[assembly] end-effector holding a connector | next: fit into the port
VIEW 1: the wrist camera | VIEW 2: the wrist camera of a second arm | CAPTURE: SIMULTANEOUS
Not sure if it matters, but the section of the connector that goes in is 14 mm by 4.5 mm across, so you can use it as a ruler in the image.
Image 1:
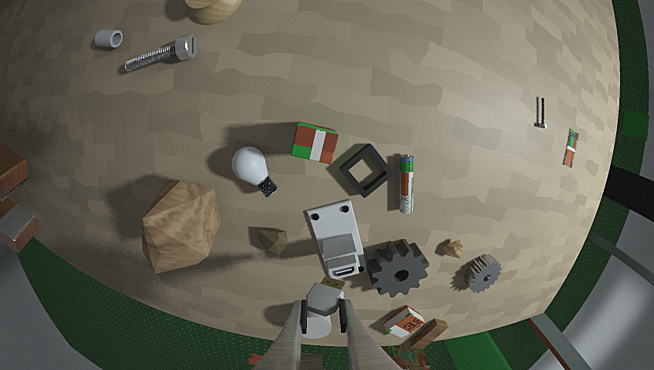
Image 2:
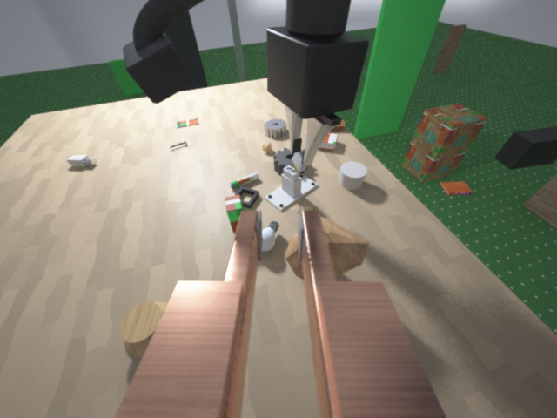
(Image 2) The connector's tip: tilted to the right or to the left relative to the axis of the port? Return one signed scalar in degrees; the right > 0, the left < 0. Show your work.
Tip at [295, 168]
20 mm back along its center line: [300, 159]
If it were straight, that would be at [295, 154]
The difference has a component of 5.2 px to the right
At about 0.85 px/mm, that's 5.2 / 0.85 = 6.1 mm
Its tail end leans asin(6.1 / 20) = 18° that way, so its tip points to the left
Answer: -18
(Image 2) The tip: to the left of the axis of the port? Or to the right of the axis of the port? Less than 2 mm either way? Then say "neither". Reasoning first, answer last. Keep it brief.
Tip at [295, 168], port at [291, 170]
Gap along the axis ≈ 6.6 mm
Pushed straight in, it lands at [295, 172]
Its miss has a component of 4.1 px to the right
Scale that way ≈ 0.79 px/mm
Offset = 4.1 / 0.79 = 5.2 mm
Answer: Right
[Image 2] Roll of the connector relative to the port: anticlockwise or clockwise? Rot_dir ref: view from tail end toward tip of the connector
Clockwise
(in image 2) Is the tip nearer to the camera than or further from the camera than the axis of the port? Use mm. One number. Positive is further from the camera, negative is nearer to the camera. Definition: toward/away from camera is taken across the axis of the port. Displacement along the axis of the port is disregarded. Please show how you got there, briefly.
Image 2: tip at [295, 168], port at [291, 170]
Image 1: tip at [334, 280], port at [343, 271]
Let g be the gap along the axis, d the offset away from image 2's camera, and s the offset to the right in image 2
s ≈ 5.2 mm
In image 2 it looks 2.2 mm out along the axis: 0.79 g + 0.62 d - 0.01 s = 2.2
In image 1 it looks -6.9 mm across the axis (right is positive): 0.79 d - 0.62 s = -6.9
Solving: g = 6.5 mm, d = -4.7 mm
Answer: -4.7
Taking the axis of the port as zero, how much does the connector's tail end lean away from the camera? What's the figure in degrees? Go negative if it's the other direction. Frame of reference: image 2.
-21
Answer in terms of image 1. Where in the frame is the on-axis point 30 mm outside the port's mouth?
[348, 303]
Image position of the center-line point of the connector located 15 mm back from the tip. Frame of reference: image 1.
[325, 296]
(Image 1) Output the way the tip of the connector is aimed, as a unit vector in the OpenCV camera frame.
[0.41, -0.35, 0.84]
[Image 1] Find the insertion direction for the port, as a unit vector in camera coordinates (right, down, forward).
[-0.04, -0.28, 0.96]
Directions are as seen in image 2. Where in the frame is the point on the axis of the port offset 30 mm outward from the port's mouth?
[291, 150]
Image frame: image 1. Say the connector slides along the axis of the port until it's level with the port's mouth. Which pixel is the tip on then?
[334, 274]
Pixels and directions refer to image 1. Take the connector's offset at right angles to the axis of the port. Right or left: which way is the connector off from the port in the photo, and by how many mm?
Left, 6.8 mm
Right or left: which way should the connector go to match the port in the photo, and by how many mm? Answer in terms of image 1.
Right, 6.8 mm
